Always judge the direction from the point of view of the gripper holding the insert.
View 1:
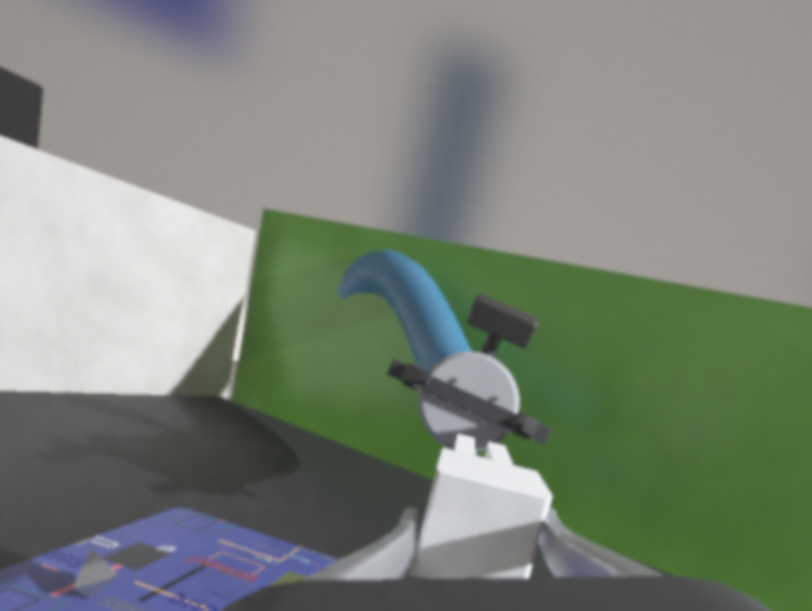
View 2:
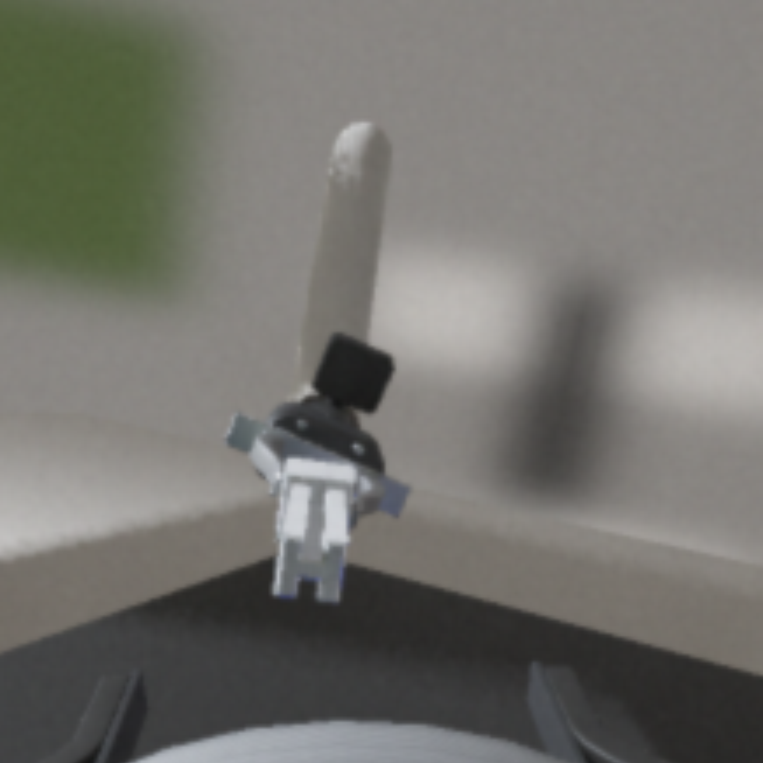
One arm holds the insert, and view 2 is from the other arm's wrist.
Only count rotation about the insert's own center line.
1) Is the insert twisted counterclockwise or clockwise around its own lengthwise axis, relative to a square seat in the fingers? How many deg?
15° clockwise
